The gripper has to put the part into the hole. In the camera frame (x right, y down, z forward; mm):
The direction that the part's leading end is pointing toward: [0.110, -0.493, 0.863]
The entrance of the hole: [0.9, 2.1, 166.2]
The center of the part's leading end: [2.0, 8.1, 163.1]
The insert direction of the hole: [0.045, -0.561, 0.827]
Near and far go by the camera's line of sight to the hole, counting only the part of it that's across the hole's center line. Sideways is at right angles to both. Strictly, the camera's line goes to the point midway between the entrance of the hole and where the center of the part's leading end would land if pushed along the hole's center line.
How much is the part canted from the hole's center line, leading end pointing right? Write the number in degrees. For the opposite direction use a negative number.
4
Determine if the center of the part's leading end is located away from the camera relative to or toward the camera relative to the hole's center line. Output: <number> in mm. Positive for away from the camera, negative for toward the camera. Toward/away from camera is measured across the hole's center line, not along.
3
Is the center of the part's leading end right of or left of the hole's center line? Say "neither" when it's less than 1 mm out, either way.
right
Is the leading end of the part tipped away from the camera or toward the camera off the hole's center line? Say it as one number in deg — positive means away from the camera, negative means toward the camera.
4
